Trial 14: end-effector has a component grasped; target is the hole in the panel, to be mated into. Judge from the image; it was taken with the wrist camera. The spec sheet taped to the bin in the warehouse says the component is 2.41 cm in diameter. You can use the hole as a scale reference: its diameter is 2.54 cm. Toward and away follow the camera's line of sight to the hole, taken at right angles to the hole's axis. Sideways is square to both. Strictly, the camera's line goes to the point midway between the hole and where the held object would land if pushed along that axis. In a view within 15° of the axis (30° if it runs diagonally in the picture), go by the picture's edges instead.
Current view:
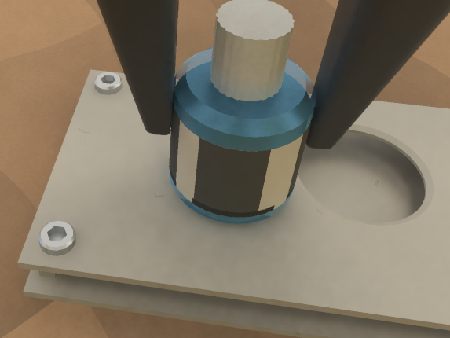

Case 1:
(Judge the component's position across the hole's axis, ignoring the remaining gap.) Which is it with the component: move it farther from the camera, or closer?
Move it farther from the camera, 13 mm.
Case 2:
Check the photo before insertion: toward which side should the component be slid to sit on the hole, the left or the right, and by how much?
The right, 24 mm
